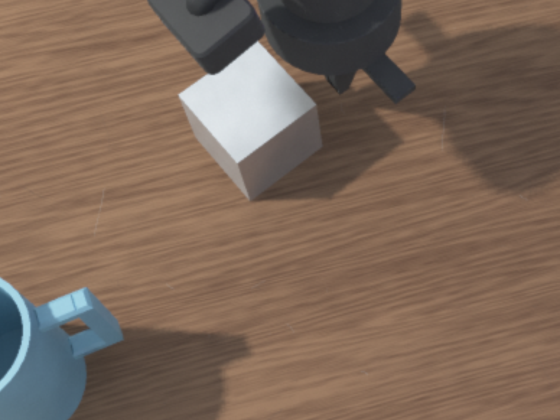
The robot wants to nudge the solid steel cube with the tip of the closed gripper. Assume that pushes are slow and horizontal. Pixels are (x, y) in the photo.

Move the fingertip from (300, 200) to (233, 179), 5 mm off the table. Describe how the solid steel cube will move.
It slides, and turns clockwise by about 35° (seen from above).
